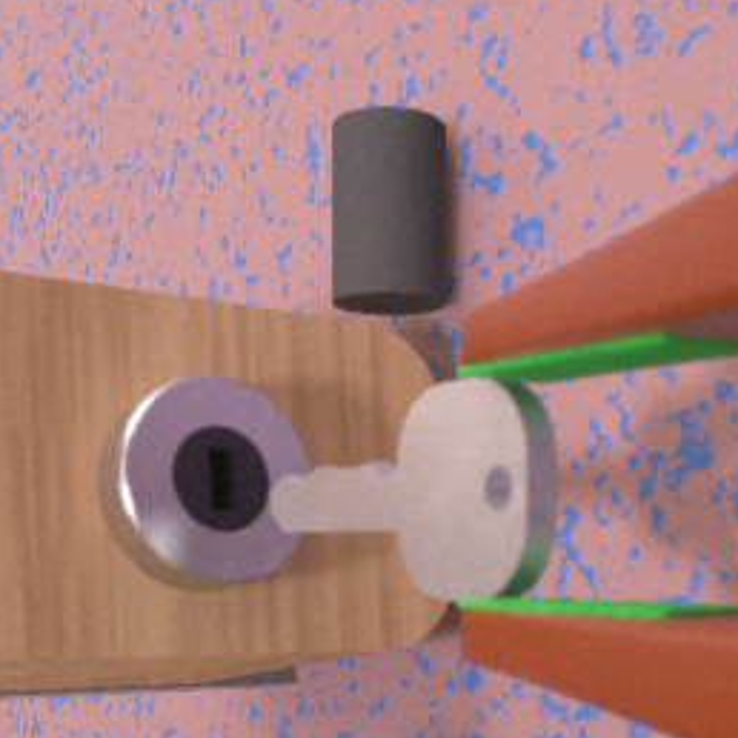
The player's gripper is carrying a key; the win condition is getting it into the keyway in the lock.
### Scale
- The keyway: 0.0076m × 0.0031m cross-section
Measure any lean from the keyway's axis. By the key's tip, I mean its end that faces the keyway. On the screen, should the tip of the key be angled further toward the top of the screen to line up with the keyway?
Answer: No

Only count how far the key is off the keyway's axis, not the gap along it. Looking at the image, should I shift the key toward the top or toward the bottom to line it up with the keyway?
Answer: Shift it toward the top of the image.

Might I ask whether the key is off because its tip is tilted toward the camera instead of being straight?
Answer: No

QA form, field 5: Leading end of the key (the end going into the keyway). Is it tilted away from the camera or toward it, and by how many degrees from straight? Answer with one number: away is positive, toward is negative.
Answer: 4°

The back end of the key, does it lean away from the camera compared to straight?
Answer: No
